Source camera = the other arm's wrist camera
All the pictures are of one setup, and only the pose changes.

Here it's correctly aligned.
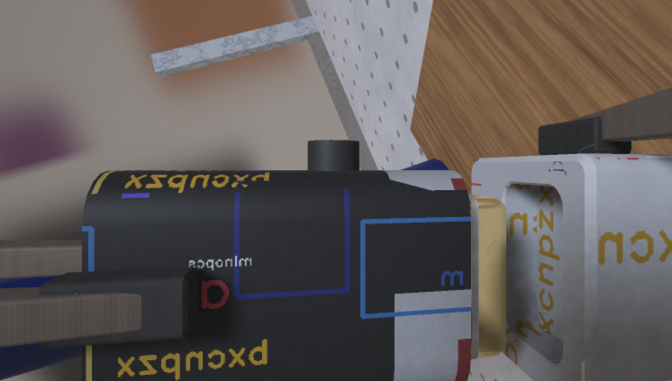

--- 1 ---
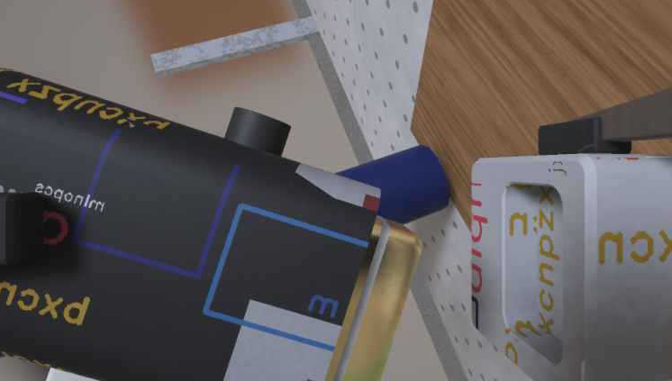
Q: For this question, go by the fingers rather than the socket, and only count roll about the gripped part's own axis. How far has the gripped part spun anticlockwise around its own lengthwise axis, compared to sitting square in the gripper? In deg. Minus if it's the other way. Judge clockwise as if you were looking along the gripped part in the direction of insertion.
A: -1
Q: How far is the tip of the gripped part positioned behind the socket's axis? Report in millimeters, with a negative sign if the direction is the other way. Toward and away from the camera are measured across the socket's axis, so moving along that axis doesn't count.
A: -6.0
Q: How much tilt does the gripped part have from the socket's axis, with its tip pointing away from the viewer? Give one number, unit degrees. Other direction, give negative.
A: 0
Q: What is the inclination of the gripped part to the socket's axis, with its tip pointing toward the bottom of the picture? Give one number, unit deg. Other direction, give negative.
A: 19
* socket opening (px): [528, 265]
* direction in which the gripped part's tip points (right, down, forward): [0.95, 0.31, 0.07]

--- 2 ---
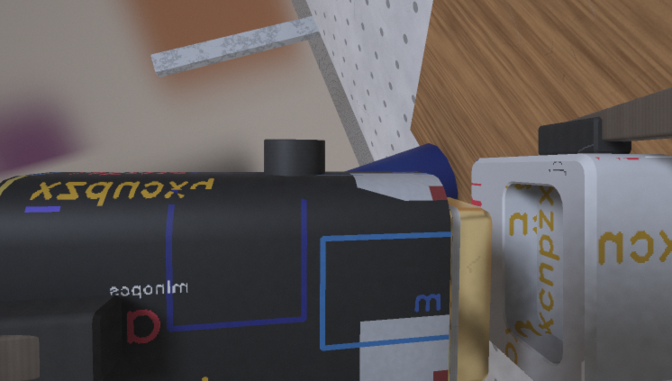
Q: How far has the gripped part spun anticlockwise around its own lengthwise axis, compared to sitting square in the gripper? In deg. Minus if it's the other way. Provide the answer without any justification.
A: 0
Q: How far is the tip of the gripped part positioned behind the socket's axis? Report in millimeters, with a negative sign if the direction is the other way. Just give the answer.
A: -6.7
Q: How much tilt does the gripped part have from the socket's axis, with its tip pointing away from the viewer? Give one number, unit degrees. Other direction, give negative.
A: 1
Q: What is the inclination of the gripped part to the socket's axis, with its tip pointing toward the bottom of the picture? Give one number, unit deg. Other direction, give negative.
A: 0
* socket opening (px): [528, 265]
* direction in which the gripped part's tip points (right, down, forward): [0.98, 0.00, 0.20]

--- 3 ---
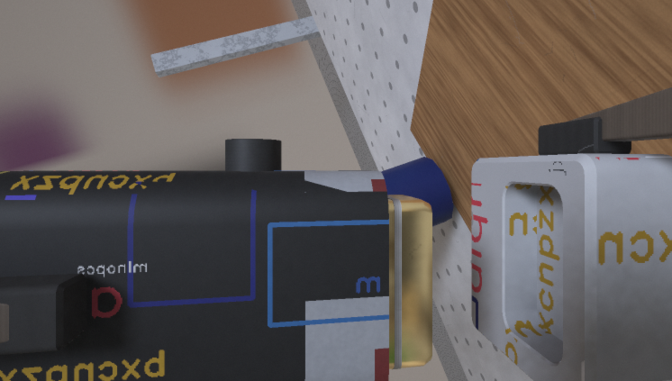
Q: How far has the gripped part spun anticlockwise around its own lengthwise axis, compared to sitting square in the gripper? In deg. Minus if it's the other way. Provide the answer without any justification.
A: 0
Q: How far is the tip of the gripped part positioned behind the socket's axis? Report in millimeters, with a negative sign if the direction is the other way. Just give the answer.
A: -0.8
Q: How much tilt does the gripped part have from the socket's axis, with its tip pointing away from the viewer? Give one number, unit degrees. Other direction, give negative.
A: 0
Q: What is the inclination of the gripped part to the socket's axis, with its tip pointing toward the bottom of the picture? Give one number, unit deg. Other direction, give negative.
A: 0
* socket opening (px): [528, 265]
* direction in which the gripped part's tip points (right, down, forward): [0.98, 0.00, 0.19]

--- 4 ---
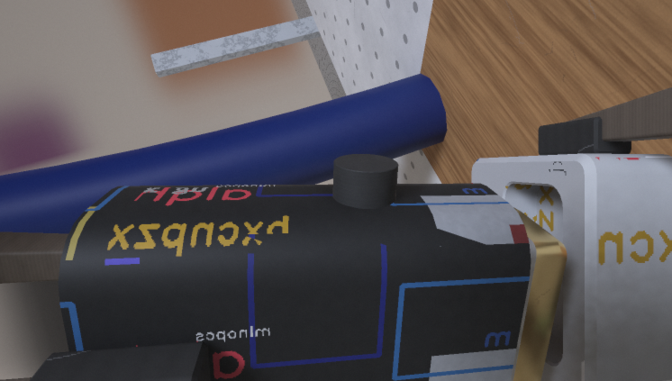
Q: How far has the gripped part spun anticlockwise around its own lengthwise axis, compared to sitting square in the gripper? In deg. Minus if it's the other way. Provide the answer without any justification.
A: 0
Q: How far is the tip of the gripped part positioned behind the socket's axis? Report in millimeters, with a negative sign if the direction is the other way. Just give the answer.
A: -7.2
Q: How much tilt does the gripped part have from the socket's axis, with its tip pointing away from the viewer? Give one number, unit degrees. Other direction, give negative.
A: 0
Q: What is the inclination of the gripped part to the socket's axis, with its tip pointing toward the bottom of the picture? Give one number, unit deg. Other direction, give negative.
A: 0
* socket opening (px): [528, 265]
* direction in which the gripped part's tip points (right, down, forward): [0.98, 0.00, 0.19]

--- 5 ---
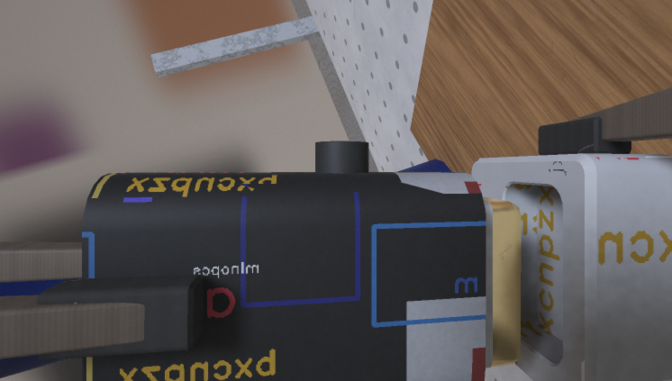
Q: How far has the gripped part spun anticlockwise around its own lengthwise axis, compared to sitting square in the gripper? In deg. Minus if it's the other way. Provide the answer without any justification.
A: 0
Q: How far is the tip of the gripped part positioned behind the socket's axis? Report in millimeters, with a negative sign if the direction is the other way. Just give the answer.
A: -2.3
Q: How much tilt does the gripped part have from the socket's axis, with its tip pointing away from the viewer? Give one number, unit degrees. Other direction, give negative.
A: 0
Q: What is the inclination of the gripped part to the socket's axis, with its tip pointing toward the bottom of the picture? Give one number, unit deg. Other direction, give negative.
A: 0
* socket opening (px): [528, 265]
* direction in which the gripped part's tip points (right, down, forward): [0.98, 0.00, 0.19]

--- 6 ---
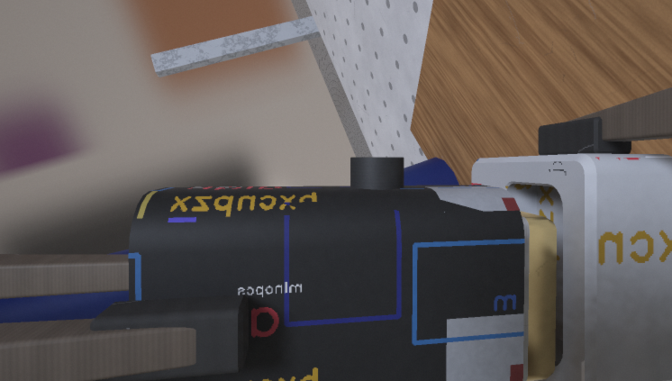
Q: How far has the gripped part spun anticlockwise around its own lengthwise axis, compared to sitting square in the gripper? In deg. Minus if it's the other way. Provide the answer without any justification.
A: 0
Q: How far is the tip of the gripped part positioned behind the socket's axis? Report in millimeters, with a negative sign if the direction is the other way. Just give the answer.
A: -2.5
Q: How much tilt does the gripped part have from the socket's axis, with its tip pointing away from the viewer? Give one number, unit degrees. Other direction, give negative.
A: 0
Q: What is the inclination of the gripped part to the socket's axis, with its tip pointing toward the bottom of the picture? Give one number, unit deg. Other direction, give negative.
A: 0
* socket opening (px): [528, 265]
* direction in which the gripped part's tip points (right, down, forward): [0.98, 0.00, 0.19]

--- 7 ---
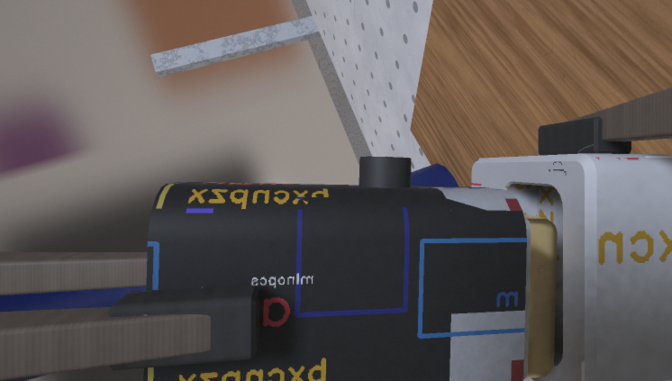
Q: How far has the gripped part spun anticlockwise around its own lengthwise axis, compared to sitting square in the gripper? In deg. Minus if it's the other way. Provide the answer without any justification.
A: 0
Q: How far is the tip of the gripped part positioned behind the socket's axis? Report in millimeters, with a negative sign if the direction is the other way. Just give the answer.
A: -0.3
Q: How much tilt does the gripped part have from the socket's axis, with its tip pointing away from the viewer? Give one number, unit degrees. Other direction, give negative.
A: 1
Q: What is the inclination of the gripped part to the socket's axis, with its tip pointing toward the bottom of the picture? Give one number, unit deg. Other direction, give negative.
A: 1
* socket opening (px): [528, 265]
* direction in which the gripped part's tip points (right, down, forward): [0.98, 0.03, 0.20]
